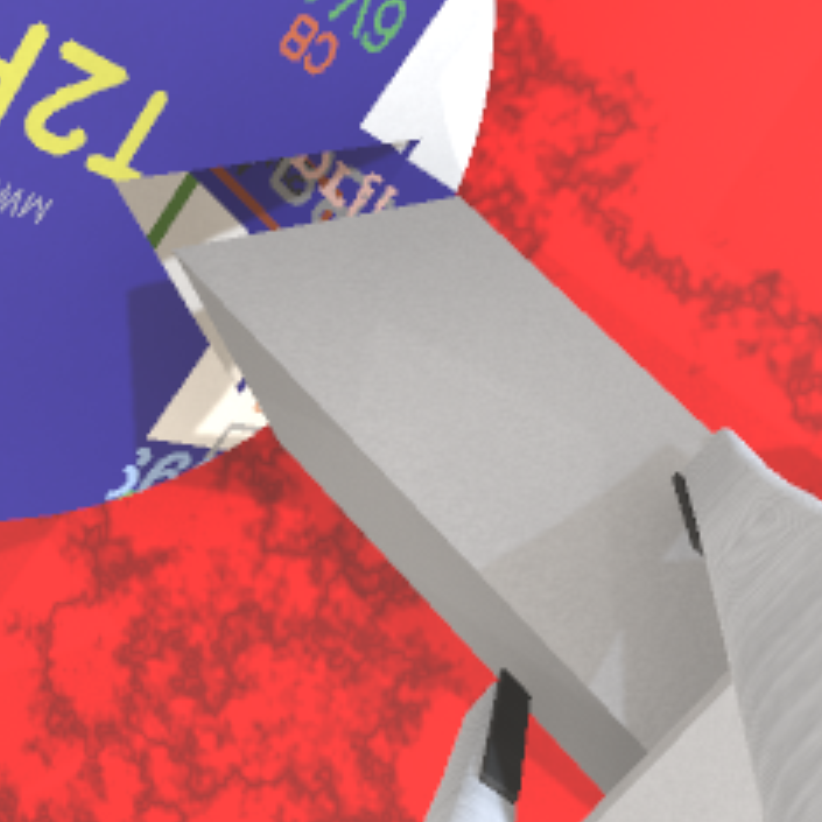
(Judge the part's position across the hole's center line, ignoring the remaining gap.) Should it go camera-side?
Yes.

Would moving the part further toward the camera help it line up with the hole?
Yes

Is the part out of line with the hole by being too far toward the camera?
No

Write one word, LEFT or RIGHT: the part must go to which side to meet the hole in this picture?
RIGHT

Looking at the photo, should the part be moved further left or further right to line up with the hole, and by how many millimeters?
Further right, 0.9 mm
